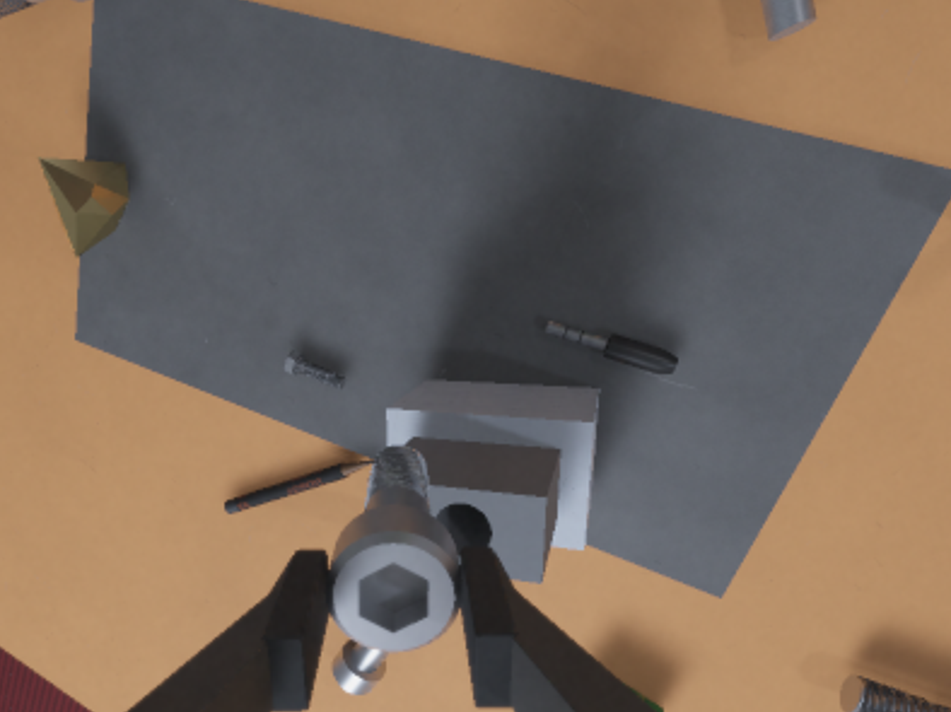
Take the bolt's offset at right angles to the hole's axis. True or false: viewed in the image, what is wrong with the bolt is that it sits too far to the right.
False

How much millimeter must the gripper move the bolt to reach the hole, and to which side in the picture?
22.3 mm to the right

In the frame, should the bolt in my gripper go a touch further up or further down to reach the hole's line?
down

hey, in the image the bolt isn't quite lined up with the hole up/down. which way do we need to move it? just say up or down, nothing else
down

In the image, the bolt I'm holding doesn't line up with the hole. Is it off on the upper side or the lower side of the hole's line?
upper

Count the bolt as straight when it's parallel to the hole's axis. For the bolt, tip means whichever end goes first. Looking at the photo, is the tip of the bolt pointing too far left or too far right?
It's pointing too far left.

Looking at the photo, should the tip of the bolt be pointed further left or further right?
It should be pointed further right.
